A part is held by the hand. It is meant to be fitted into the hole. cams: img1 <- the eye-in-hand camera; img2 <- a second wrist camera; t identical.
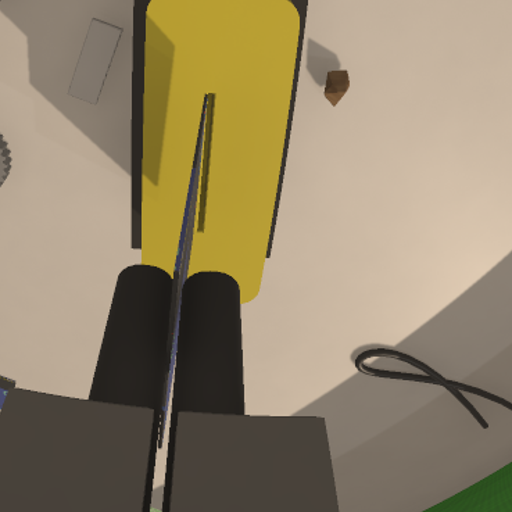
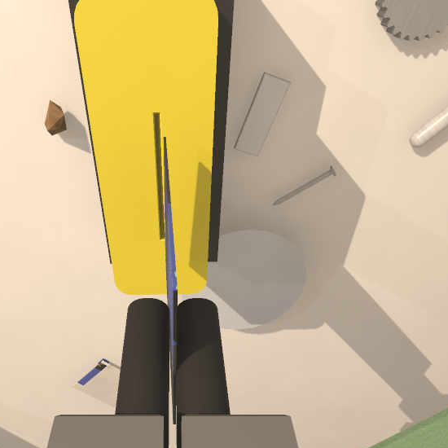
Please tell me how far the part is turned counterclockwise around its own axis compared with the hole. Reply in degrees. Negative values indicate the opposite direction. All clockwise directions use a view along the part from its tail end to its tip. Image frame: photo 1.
-1

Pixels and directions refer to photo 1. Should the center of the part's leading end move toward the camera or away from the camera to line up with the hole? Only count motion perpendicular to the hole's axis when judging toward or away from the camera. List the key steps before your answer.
Photo 1: tip at (198,171), hole at (205,167)
Photo 2: tip at (165,204), hole at (160,183)
Let g be the gap along the axis, d the offset away from photo 1's camera, and s the offset to the right in photo 1
s ≈ -2.2 mm
In photo 1 it looks 1.4 mm out along the axis: 0.5 g + 0.87 d + 0.01 s = 1.4
In photo 2 it looks 7.7 mm out along the axis: 0.4 g - 0.91 d + 0.12 s = 7.7
Solving: g = 10.2 mm, d = -4.3 mm
Answer: away

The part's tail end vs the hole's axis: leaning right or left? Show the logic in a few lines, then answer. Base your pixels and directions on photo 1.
Tip at (198,171)
50 mm back along its center line: (184,266)
If it were straight, that would be at (191,272)
The difference has a component of 8.1 px left
At about 4.08 px/mm, that's 8.1 / 4.08 = 2.0 mm
Its tail end leans asin(2.0 / 50) = 2° that way, so its tip points right
Answer: left

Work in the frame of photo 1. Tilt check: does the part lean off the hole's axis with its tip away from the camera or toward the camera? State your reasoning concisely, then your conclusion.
If it were straight, the part would be seen about 30° from end-on
It's seen about 28° from end-on
Its tail end leans 30 - 28 = 2° toward the camera, so its tip points away from the camera
Answer: away
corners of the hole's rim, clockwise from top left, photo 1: (207,94), (214,94), (202,231), (197,230)
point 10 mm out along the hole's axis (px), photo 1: (204,182)
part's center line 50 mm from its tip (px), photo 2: (169,280)
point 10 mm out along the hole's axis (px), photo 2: (159,194)
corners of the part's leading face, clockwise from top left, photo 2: (163,140), (165,140), (167,254), (165,254)
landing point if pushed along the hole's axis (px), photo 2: (165,193)
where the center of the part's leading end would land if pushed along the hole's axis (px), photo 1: (199,156)

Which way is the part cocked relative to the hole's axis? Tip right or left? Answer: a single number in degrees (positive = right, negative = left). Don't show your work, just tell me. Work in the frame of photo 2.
-3
